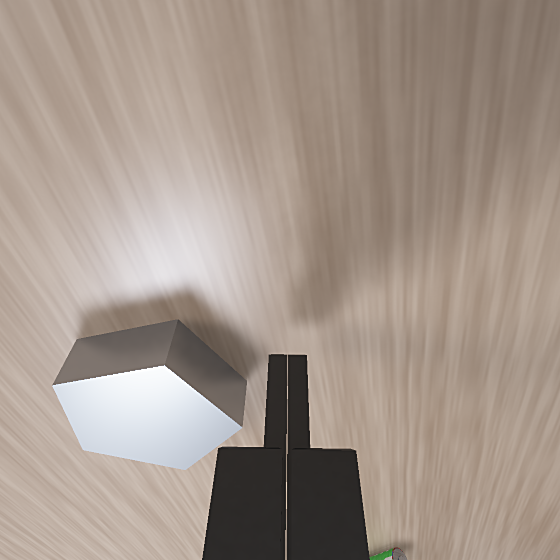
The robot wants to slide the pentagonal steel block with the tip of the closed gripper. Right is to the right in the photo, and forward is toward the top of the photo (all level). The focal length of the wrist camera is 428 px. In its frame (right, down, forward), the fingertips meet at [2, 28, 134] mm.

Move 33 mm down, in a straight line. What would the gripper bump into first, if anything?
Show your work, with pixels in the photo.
Path of the gripper's tip: [287, 368] to [288, 298]
Height above the table: 15 mm to -18 mm
After 16 mm, a finger hits the table at [301, 318].
Answer: The table
